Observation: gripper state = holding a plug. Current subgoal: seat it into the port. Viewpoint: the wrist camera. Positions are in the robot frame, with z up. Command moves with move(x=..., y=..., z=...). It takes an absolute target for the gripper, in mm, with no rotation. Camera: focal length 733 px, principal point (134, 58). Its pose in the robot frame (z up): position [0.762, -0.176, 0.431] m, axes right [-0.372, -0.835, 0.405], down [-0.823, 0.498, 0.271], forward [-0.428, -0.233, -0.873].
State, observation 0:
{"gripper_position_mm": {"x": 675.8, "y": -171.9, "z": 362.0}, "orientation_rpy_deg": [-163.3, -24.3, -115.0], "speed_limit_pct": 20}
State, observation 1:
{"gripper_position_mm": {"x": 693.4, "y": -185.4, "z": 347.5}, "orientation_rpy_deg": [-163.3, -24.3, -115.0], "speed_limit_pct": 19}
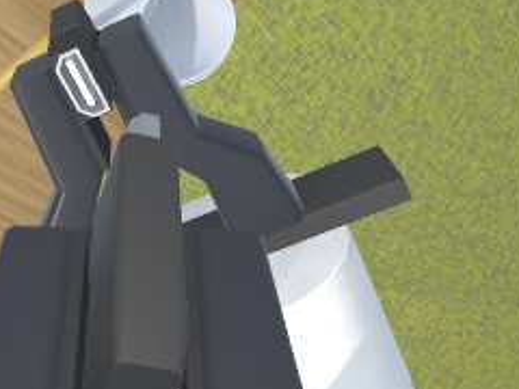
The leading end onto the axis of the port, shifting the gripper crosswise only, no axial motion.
move(x=694.8, y=-176.6, z=344.0)
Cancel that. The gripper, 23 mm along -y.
move(x=693.4, y=-208.4, z=347.5)
